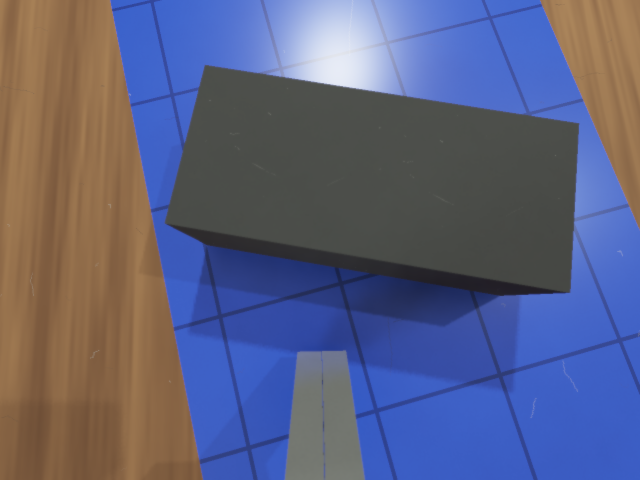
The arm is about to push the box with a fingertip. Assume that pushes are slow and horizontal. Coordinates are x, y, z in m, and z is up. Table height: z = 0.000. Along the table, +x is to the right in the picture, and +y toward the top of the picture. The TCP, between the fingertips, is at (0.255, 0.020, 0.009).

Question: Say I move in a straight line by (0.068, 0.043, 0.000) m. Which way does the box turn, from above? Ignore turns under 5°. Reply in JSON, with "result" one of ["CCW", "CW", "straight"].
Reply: {"result": "CCW"}
